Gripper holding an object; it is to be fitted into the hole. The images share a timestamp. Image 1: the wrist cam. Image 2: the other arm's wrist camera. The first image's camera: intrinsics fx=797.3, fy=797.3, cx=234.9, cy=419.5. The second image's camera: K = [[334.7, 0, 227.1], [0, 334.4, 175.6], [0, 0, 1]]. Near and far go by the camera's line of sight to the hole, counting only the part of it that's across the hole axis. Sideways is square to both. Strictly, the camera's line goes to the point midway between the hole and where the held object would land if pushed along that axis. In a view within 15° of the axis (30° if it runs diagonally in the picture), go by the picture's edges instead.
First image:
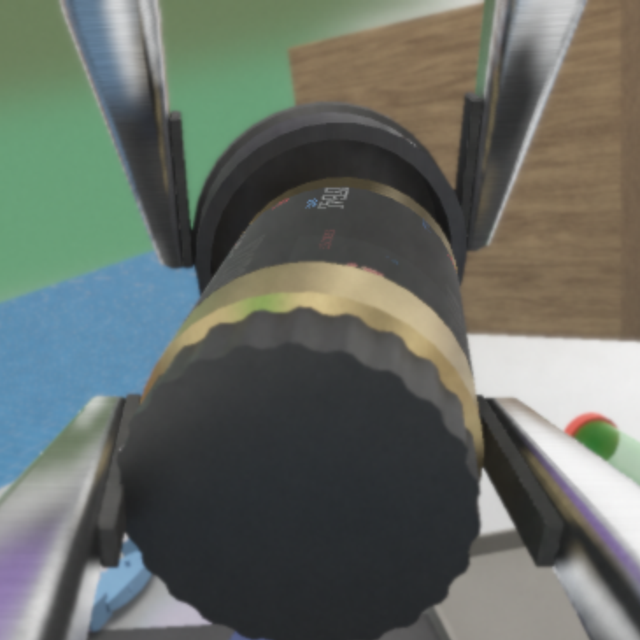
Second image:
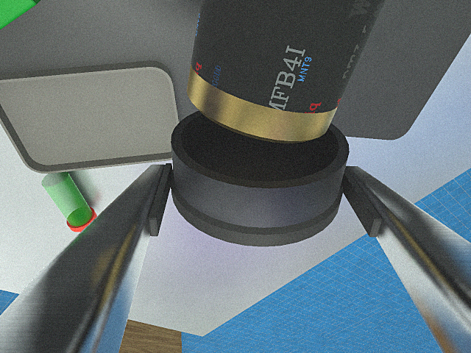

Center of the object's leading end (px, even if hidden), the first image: (341, 290)
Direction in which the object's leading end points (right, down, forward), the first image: [0.19, -0.47, 0.86]
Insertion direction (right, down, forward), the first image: [-0.01, -0.48, 0.88]
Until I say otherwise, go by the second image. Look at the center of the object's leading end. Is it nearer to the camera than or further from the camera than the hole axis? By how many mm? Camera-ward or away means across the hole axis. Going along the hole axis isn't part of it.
Further, 2.8 mm
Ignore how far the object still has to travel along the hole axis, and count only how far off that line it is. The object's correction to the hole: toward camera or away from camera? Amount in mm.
Toward camera, 2.8 mm.
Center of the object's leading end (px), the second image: (256, 108)
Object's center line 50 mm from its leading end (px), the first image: (318, 388)
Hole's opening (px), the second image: (258, 135)
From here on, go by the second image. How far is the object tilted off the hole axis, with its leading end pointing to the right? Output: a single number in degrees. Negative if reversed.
-11.8
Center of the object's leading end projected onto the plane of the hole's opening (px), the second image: (255, 132)
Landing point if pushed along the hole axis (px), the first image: (335, 277)
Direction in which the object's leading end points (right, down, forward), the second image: [-0.22, 0.80, 0.56]
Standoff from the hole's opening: 9.5 mm
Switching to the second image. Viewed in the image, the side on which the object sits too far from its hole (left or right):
Left
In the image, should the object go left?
No
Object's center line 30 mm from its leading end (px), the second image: (283, 18)
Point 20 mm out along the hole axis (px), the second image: (263, 82)
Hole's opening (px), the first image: (331, 265)
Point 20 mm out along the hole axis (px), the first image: (342, 294)
